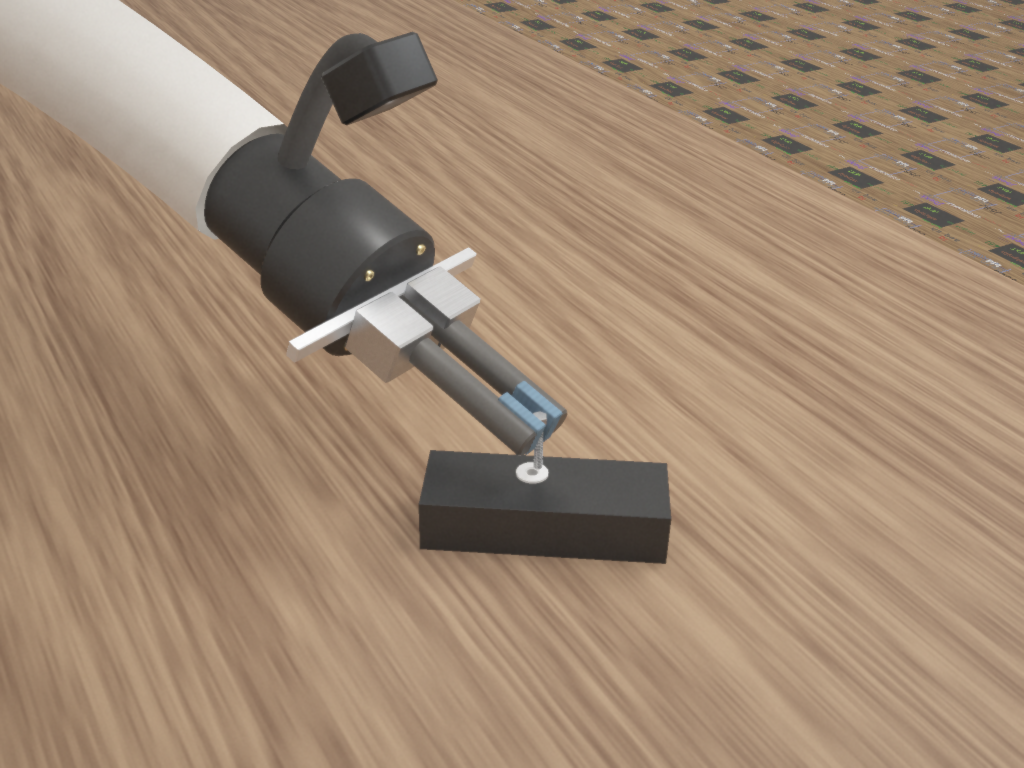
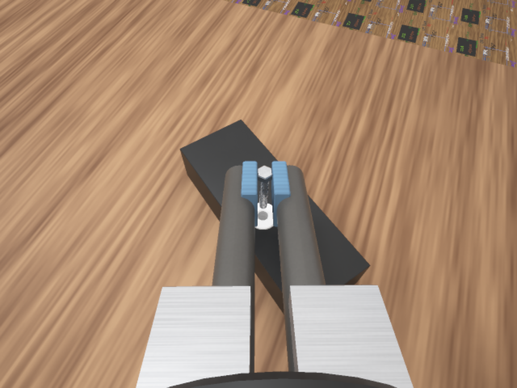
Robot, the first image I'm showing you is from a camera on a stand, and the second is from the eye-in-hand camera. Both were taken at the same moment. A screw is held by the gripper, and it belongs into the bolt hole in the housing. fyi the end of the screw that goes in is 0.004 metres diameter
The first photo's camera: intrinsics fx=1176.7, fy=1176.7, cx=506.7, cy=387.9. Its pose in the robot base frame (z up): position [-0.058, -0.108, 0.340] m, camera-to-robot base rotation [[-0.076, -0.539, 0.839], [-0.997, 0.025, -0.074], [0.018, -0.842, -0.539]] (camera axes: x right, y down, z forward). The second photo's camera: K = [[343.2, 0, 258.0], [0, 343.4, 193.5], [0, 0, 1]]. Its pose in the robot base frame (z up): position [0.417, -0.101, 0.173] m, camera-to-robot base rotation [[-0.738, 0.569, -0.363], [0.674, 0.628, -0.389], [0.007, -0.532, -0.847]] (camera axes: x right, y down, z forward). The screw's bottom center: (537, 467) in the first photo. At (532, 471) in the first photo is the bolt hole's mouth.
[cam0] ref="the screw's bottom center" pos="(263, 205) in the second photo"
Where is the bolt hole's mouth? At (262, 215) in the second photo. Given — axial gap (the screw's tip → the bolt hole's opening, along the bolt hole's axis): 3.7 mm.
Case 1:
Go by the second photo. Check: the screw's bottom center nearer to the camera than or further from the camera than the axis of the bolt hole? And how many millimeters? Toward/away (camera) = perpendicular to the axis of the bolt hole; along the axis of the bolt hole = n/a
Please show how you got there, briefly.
The second photo: bottom at (263, 205), bolt hole at (262, 215)
The first photo: bottom at (537, 467), bolt hole at (532, 471)
Let g be the gap along the axis, d the offset away from the second photo's camera, and s the offset to the right in the second photo
s ≈ -0.1 mm
In the second photo it looks 4.4 mm out along the axis: 0.48 g + 0.88 d = 4.4
In the first photo it looks 1.9 mm out along the axis: 0.8 g - 0.37 d - 0.47 s = 1.9
Solving: g = 3.7 mm, d = 3.0 mm
So: 3.0 mm further
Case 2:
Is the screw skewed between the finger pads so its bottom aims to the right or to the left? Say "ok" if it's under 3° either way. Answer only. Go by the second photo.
ok
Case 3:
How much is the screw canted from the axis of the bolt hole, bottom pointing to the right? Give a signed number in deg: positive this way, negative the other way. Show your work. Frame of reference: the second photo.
Bottom at (263, 205)
20 mm back along its center line: (264, 182)
If it were straight, that would be at (263, 182)
The difference has a component of 0.4 px to the right
At about 2.33 px/mm, that's 0.4 / 2.33 = 0.2 mm
Its tail end leans asin(0.2 / 20) = 1° that way, so its bottom points to the left
So: -1
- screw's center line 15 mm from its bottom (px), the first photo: (538, 439)
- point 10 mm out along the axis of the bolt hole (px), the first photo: (532, 452)
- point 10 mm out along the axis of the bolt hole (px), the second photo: (263, 204)
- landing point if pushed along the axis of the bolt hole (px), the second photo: (262, 209)
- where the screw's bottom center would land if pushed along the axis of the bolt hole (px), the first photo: (537, 473)
